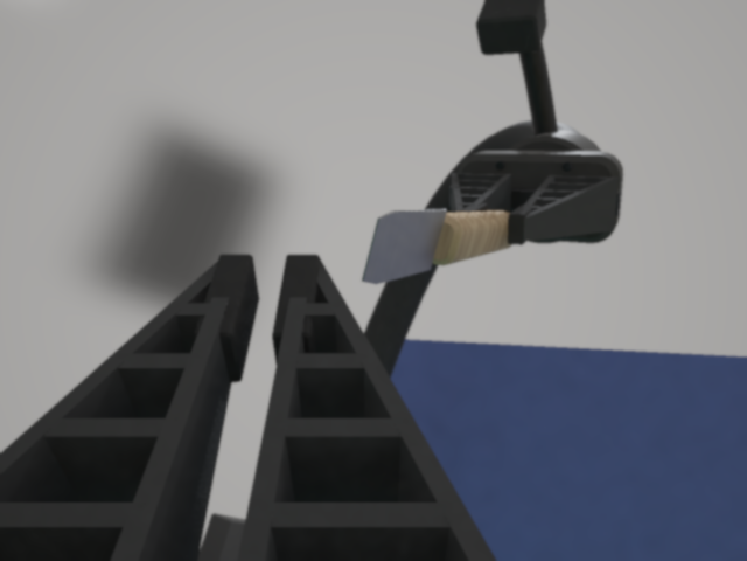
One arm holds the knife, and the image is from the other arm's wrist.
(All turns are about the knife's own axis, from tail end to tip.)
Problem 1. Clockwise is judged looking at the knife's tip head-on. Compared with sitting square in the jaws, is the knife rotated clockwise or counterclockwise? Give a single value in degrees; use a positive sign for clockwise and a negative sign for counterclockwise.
13
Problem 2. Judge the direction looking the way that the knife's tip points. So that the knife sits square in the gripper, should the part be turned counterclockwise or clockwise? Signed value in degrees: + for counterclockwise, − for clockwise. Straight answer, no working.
-13
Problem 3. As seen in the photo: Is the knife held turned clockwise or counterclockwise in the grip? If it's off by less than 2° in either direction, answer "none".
clockwise
